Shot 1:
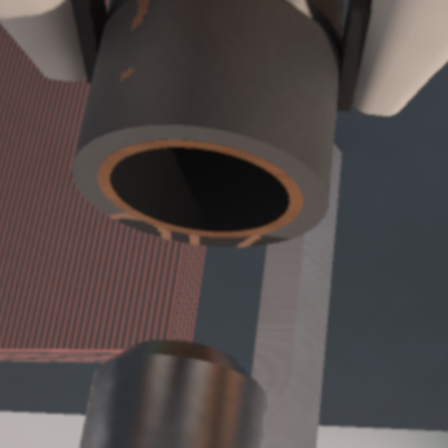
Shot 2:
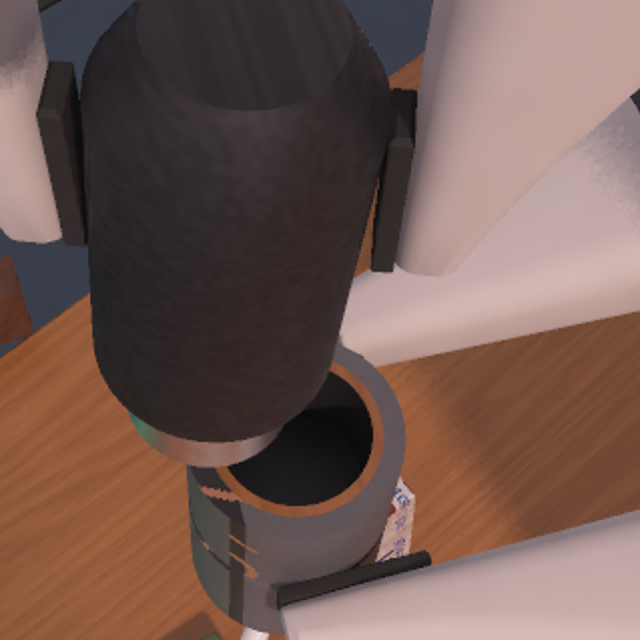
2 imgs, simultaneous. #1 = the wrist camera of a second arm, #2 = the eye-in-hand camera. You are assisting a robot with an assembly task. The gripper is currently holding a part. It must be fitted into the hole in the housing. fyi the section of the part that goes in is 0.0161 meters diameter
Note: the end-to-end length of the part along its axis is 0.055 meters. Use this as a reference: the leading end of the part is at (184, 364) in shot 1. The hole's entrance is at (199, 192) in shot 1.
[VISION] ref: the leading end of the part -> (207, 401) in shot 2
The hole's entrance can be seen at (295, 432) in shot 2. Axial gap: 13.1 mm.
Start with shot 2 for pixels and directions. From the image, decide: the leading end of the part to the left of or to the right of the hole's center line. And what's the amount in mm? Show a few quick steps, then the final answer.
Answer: Leading end at (207, 401), hole at (295, 432)
Gap along the axis ≈ 13.1 mm
Pushed straight in, it lands at (208, 454)
Its miss has a component of 85.5 px to the left
Scale that way ≈ 9.34 px/mm
Offset = 85.5 / 9.34 = 9.2 mm
=> Left, 9.2 mm
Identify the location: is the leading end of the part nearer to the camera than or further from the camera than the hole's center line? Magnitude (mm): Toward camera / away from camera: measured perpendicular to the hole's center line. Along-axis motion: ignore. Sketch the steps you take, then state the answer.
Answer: Shot 2: leading end at (207, 401), hole at (295, 432)
Shot 1: leading end at (184, 364), hole at (199, 192)
Let g be the gap along the axis, d the offset away from shot 2's camera, and s the offset to the right in shot 2
s ≈ -9.2 mm
In shot 2 it looks 2.1 mm out along the axis: 0.41 g + 0.91 d + 0.07 s = 2.1
In shot 1 it looks 16.0 mm out along the axis: 0.89 g - 0.09 d - 0.44 s = 16.0
Solving: g = 13.1 mm, d = -2.9 mm
=> Nearer, 2.9 mm
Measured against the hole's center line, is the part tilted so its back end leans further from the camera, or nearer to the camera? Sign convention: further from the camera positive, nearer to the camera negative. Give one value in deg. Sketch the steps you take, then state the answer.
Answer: Leading end at (207, 401)
50 mm back along its center line: (240, 72)
If it were straight, that would be at (199, 80)
The difference has a component of 10.9 px further from the camera
At about 11.45 px/mm, that's 10.9 / 11.45 = 1.0 mm
Its back end leans asin(1.0 / 50) = 1° that way, so its leading end points nearer to the camera
=> 1
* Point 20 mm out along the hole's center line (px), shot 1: (165, 409)
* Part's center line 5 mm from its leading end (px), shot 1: (176, 417)
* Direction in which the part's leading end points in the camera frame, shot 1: [0.13, -0.80, 0.59]
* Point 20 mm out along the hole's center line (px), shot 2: (304, 345)
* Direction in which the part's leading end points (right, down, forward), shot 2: [-0.08, 0.57, 0.82]
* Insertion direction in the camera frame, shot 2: [-0.03, 0.56, 0.83]
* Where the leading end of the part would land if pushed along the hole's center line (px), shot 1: (203, 236)
